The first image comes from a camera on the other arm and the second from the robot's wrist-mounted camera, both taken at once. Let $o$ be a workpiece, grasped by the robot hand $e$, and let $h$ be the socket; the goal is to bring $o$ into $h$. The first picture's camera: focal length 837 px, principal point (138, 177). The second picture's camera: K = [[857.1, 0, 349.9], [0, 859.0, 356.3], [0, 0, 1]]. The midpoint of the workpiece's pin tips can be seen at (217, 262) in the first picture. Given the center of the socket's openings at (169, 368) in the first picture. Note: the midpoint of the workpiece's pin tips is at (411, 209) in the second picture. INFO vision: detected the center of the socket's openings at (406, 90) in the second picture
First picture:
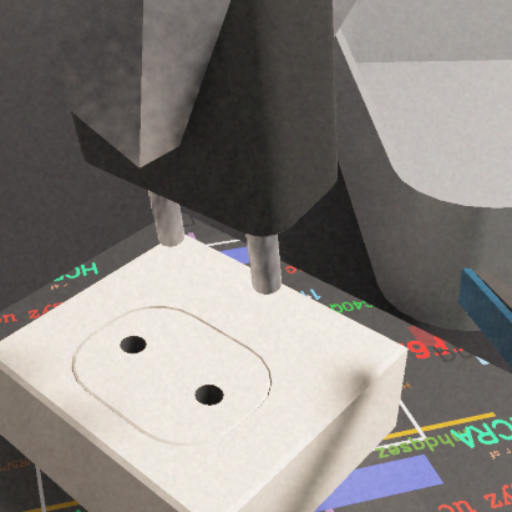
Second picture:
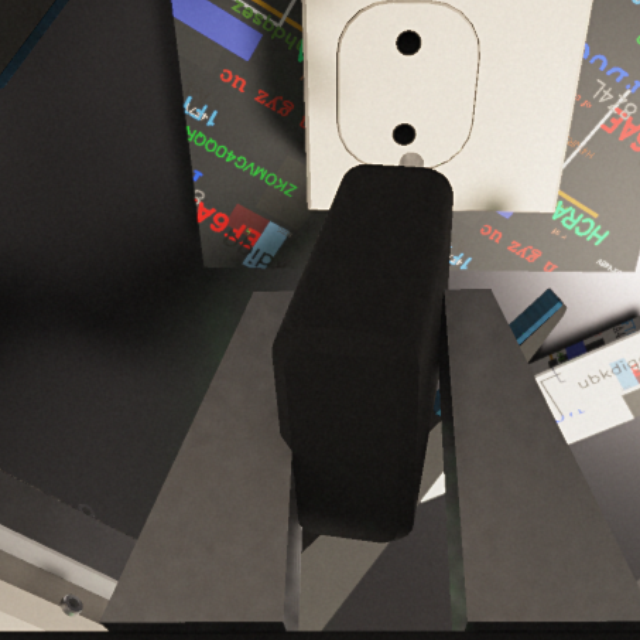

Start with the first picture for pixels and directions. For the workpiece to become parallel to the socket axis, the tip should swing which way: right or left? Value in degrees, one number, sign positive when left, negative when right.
7

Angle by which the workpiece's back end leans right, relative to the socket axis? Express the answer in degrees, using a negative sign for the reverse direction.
-7

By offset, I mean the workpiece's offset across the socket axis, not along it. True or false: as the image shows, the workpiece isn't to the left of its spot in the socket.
True

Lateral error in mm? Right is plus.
8 mm

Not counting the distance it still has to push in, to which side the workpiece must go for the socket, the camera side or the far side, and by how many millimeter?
To the far side, 7 mm.

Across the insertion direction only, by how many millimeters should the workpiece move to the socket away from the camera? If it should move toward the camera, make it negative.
+7 mm

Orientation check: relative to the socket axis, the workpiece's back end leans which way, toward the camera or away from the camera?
Toward

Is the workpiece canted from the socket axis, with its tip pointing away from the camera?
Yes
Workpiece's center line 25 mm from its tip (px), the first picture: (197, 130)
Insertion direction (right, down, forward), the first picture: [0.04, 0.86, 0.50]
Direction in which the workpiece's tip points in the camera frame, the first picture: [0.17, 0.79, 0.60]
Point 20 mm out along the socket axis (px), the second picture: (410, 133)
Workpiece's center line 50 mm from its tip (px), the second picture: (363, 385)
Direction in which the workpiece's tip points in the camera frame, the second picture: [0.19, -0.62, 0.76]
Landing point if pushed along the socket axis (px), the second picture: (405, 140)
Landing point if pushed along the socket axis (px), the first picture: (216, 397)
